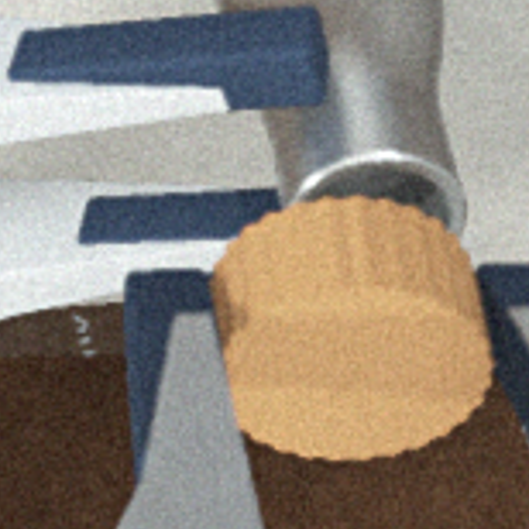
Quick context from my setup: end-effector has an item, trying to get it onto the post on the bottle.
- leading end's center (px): [340, 287]
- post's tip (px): [376, 223]
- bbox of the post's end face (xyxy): [285, 156, 468, 285]
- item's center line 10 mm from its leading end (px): [350, 366]
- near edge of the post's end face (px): [363, 158]
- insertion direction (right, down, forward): [-0.01, -0.59, 0.80]
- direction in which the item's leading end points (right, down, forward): [0.02, -0.62, 0.78]
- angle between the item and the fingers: 24.3°
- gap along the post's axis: 9 mm
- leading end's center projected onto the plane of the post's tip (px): [328, 226]
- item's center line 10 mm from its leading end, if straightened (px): [354, 363]
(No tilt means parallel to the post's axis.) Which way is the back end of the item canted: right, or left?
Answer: It's canted left.
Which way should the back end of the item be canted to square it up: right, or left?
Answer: It should be canted right.
